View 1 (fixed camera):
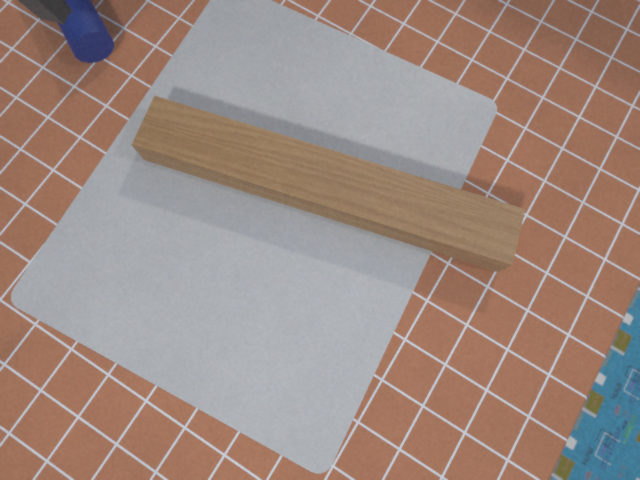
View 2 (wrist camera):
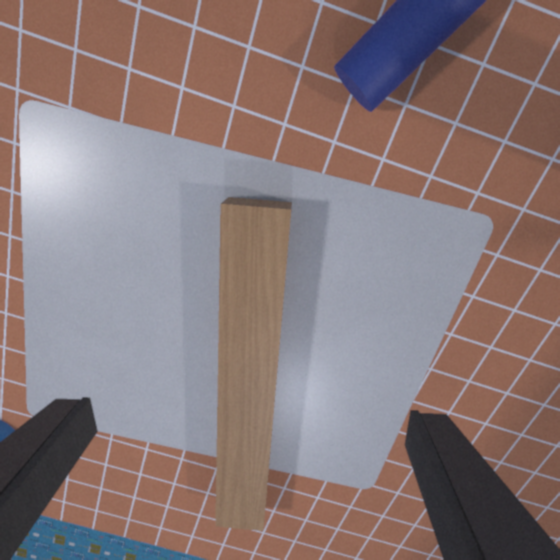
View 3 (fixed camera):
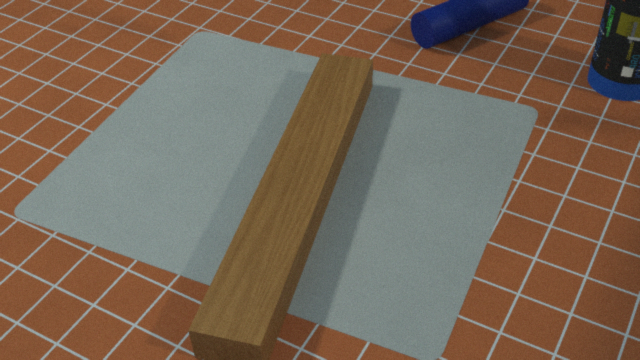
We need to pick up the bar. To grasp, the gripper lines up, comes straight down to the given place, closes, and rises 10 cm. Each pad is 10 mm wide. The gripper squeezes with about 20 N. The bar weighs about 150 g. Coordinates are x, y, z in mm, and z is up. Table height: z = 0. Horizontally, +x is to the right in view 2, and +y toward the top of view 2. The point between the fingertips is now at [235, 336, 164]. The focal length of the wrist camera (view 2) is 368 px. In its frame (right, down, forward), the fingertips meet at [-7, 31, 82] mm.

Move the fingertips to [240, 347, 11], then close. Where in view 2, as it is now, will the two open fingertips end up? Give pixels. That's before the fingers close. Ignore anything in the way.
[230, 222] and [347, 224]

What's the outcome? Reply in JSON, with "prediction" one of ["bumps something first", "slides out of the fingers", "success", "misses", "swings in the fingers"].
{"prediction": "bumps something first"}

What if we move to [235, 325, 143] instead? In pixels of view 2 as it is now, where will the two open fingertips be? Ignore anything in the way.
[138, 395] and [381, 404]

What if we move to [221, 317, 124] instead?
[124, 376] and [324, 384]
